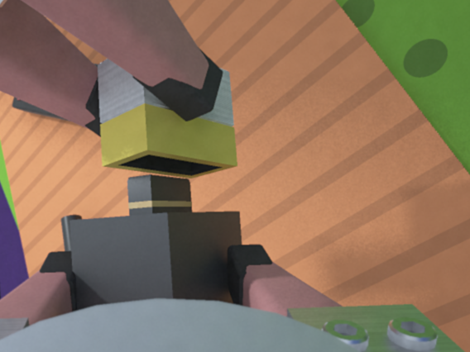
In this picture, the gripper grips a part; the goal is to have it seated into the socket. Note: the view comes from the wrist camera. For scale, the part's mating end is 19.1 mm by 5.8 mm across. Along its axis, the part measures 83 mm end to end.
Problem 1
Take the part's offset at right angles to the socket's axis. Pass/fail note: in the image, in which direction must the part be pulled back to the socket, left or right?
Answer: Right
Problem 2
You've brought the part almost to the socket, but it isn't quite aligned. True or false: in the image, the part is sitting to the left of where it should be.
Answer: True
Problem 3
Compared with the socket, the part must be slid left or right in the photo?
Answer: Right
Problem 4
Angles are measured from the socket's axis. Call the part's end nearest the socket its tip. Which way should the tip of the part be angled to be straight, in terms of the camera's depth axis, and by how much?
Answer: Away from the camera, 6°
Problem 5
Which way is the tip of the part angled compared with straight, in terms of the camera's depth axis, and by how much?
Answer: Toward the camera, 6°
